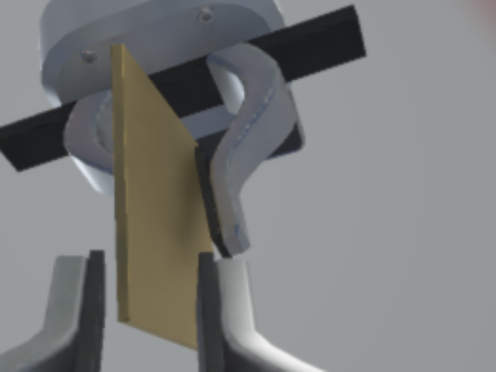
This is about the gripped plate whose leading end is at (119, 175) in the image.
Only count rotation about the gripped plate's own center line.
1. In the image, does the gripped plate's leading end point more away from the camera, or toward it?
toward
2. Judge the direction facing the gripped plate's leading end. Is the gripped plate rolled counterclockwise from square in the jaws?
no
